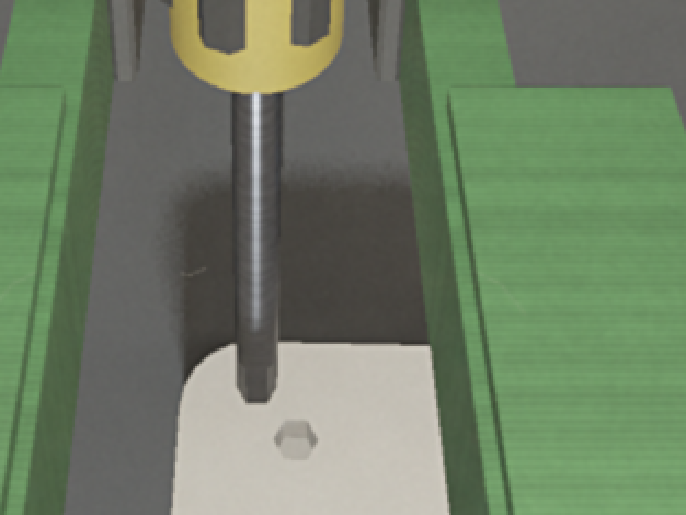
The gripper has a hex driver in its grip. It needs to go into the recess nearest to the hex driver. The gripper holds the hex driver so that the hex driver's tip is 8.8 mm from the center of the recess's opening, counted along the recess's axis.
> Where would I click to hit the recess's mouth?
[295, 439]
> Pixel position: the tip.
[256, 387]
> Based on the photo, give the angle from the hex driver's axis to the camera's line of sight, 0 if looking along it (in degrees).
29
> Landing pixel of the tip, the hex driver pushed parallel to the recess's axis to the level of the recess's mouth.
[256, 419]
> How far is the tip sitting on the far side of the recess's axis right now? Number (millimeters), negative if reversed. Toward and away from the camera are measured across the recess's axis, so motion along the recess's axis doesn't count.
2.9
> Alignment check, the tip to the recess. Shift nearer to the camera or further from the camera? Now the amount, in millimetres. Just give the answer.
2.9 mm nearer
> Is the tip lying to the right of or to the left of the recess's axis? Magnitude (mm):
6.0 mm left
